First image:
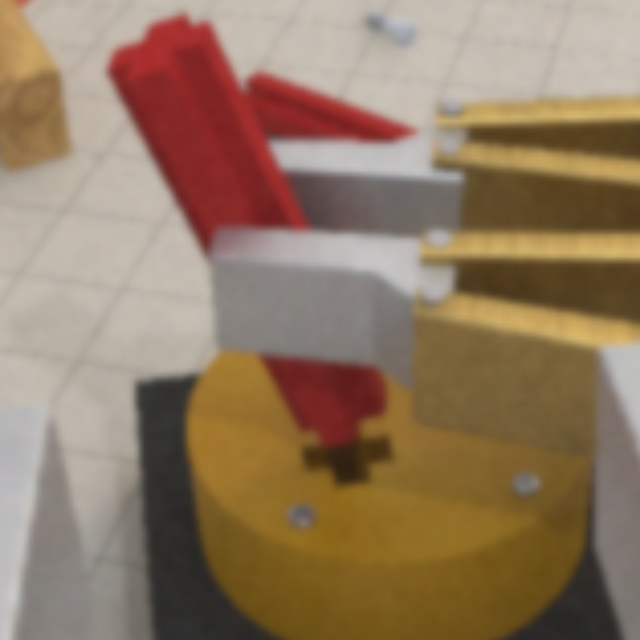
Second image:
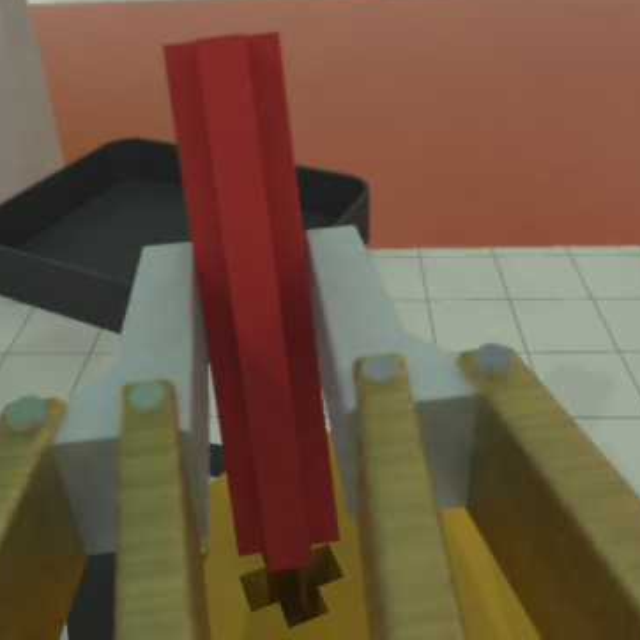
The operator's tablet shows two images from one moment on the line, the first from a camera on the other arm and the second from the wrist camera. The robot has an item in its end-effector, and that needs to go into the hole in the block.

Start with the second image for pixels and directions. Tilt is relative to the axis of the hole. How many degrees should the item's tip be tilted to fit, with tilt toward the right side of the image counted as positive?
-3°

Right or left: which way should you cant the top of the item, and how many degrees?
Right, 3 degrees

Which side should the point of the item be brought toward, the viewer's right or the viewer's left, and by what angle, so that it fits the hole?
The viewer's left, 3°

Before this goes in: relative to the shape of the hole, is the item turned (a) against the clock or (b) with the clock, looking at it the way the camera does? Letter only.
b

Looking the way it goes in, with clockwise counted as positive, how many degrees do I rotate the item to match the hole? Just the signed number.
-15

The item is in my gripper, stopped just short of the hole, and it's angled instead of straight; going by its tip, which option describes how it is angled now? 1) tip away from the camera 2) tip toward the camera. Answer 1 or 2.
2

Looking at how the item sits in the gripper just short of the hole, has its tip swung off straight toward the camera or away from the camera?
Its tip has swung 19° toward the camera.

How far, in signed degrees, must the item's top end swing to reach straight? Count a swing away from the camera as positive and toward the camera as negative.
-19°
